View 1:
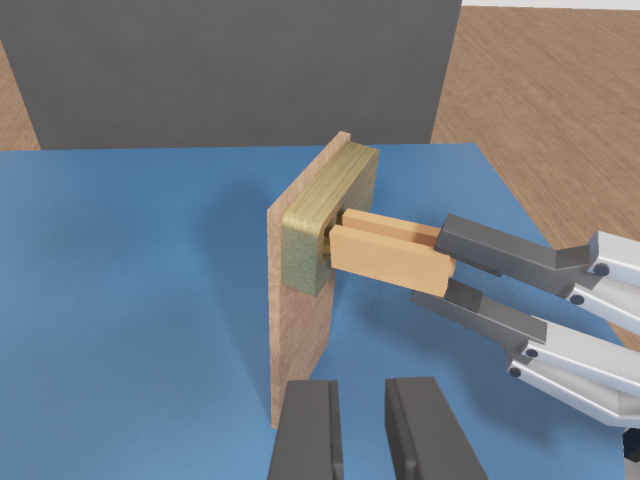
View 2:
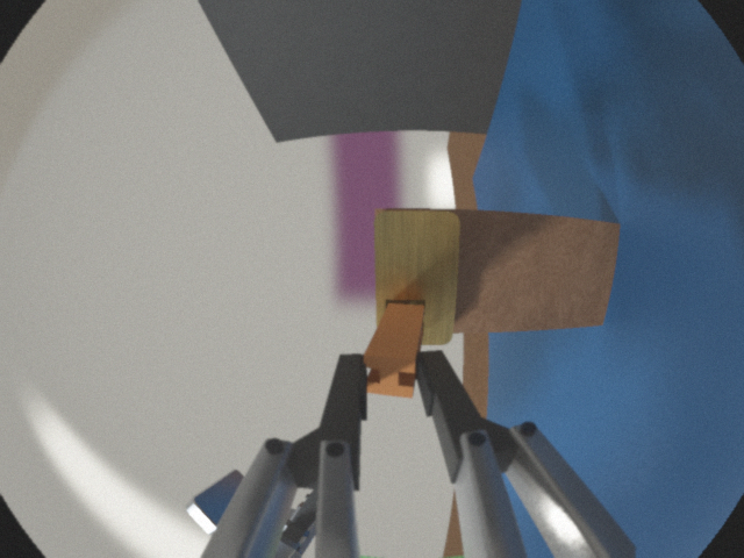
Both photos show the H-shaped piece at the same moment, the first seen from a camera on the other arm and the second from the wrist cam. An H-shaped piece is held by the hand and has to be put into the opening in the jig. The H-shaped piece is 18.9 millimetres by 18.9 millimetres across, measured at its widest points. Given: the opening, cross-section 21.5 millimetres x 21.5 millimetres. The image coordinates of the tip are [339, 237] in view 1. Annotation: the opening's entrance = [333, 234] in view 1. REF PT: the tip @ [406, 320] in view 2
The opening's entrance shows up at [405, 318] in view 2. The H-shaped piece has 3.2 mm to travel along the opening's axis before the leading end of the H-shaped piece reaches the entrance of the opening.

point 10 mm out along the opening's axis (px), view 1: [354, 241]
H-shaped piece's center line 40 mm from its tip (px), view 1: [429, 259]
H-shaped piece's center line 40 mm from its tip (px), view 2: [393, 364]
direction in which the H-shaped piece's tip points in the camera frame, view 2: [0.24, -0.30, 0.92]
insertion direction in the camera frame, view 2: [0.11, -0.28, 0.95]
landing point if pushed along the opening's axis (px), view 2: [406, 318]
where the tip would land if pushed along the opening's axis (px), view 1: [333, 235]
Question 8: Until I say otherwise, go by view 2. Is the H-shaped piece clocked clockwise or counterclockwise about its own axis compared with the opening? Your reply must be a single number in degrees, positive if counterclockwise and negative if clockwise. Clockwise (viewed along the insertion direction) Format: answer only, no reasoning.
0.0
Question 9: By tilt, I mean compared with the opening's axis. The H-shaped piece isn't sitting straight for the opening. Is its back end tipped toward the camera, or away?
Away
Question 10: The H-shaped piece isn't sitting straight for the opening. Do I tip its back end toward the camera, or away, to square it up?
Toward
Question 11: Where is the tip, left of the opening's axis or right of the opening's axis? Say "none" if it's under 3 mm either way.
none
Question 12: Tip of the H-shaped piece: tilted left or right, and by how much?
Right by 7.7°
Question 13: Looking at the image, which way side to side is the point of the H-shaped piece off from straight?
Right
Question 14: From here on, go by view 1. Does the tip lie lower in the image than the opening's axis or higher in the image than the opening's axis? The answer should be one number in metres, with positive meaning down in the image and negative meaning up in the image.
+0.0004
